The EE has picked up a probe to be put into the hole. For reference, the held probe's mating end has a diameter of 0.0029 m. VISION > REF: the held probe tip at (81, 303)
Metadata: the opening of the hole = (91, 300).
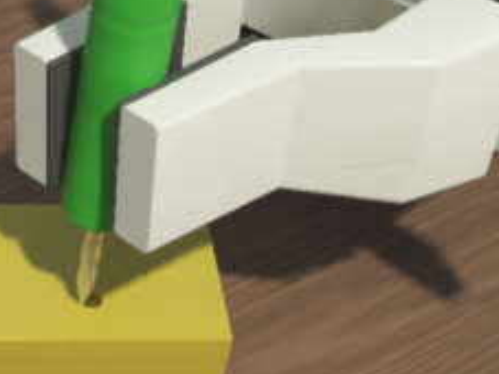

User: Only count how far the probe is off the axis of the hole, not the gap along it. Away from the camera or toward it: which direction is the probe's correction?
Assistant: Away from the camera.
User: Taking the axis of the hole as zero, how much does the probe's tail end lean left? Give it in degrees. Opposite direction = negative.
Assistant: -3
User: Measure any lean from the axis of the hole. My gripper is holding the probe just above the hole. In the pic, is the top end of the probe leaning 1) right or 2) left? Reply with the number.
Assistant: 1
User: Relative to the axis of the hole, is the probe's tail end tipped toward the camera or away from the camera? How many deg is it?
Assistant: Away, 3°
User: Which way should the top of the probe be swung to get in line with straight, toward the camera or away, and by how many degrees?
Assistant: Toward the camera, 3°
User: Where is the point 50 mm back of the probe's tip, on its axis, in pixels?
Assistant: (132, 18)
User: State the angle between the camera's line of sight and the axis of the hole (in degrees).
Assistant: 45°
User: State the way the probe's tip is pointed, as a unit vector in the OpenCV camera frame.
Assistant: [-0.10, 0.67, 0.73]
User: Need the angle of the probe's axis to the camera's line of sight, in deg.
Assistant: 48°
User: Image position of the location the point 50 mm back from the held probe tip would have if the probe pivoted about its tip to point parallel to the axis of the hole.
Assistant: (112, 26)
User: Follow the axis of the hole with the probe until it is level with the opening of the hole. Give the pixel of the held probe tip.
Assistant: (81, 304)
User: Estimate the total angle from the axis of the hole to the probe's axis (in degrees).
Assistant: 4°
